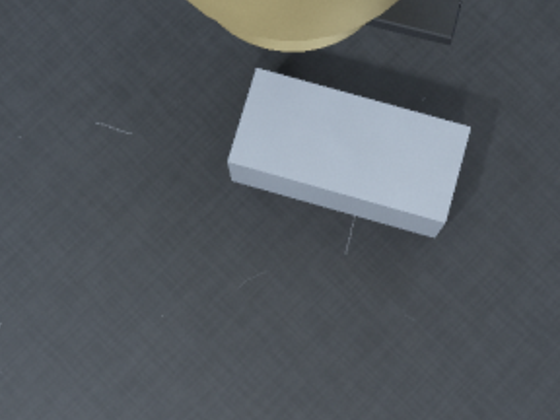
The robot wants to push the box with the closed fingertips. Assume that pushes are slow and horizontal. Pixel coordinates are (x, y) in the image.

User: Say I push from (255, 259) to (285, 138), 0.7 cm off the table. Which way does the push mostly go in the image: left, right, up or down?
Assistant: up

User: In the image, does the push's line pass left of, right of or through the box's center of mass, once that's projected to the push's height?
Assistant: Left of it

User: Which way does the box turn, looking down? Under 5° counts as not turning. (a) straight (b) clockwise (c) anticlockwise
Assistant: b
